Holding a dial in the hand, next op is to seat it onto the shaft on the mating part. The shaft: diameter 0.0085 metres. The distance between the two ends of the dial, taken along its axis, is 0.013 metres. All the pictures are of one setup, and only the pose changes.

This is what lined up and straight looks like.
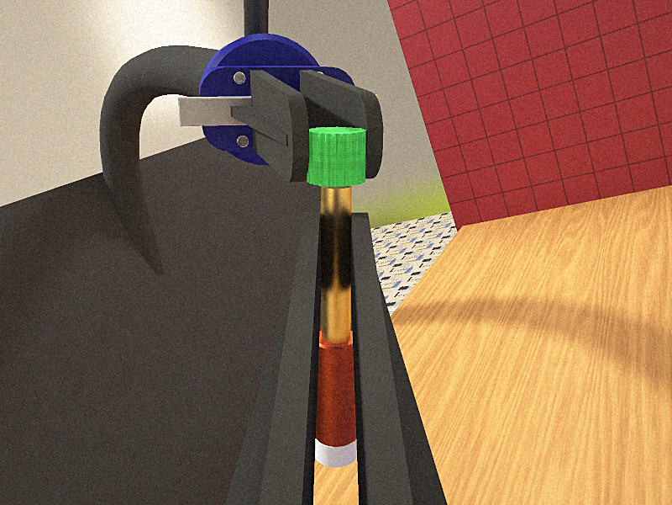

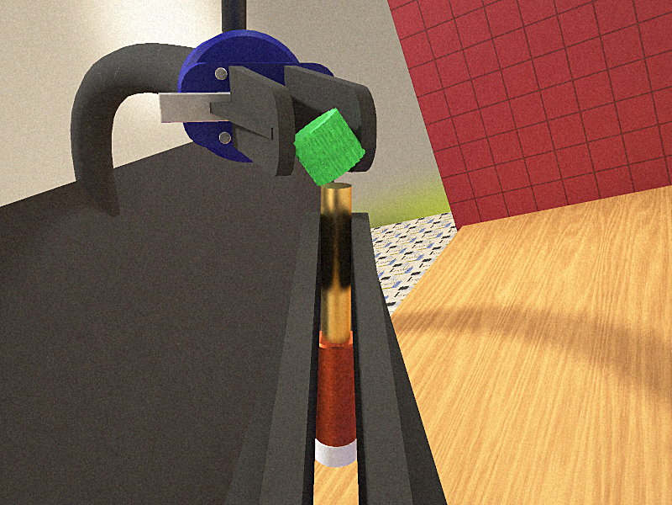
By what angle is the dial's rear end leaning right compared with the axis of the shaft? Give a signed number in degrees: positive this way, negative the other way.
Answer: -34
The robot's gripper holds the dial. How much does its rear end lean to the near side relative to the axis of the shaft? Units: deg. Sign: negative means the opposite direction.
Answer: 5
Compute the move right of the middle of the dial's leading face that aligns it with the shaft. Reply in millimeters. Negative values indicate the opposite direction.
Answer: -1.3
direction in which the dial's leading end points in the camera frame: [0.57, 0.76, 0.33]

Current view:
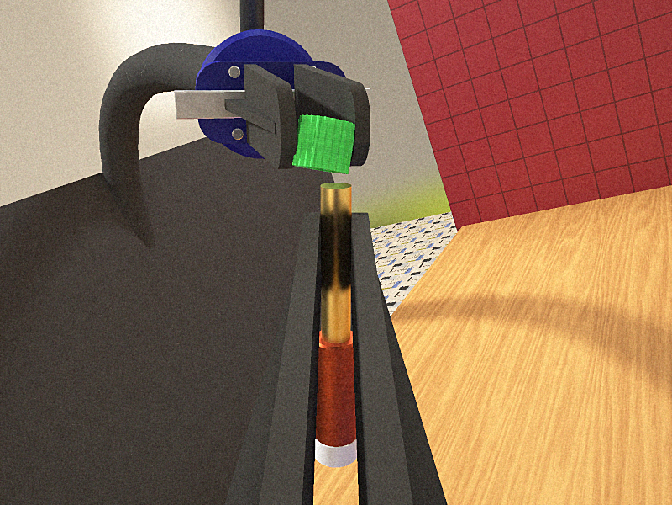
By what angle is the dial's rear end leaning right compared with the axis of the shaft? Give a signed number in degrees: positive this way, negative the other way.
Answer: 9
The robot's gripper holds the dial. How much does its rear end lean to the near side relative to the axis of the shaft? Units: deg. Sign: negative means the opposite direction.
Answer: -13
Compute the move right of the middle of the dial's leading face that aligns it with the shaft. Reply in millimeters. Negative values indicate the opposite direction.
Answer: 4.3
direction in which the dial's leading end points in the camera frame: [-0.15, 0.98, 0.10]

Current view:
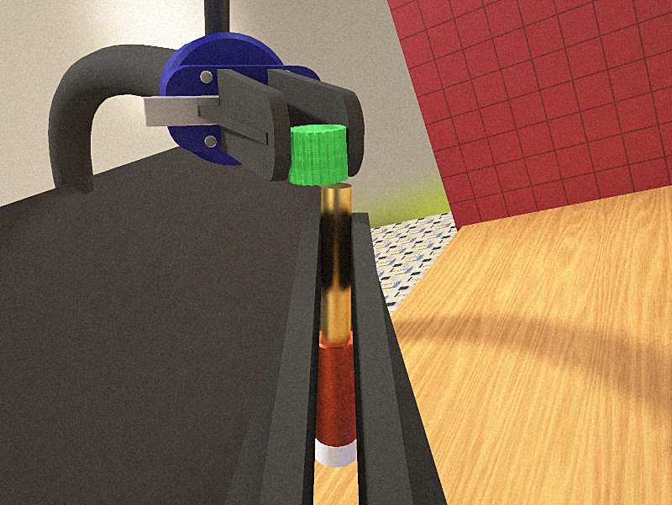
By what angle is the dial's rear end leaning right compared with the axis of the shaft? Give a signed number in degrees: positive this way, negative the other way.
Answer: -3
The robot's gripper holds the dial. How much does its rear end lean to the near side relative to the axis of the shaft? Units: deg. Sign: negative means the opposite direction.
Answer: 1
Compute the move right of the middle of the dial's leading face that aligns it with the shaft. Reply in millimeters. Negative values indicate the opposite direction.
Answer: 4.7
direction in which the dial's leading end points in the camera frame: [0.04, 0.94, 0.33]

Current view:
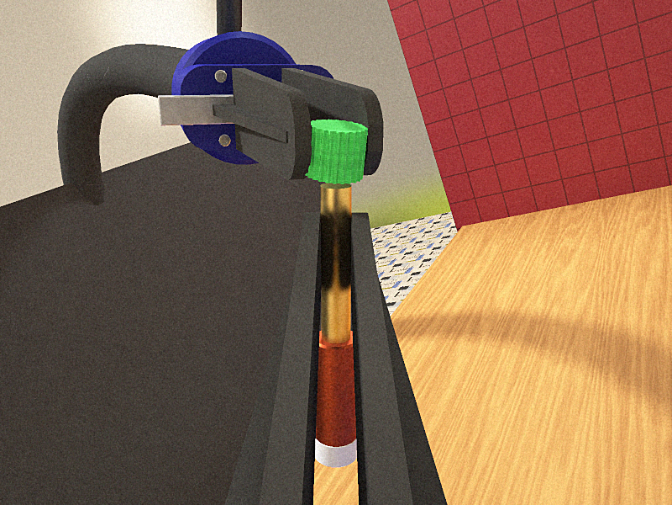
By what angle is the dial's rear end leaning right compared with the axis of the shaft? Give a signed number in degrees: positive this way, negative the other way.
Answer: 5
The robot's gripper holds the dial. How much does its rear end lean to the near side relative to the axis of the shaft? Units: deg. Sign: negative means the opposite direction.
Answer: 5
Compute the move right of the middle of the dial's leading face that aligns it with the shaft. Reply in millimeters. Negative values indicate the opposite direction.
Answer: 0.6
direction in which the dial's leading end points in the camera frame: [-0.09, 0.91, 0.40]
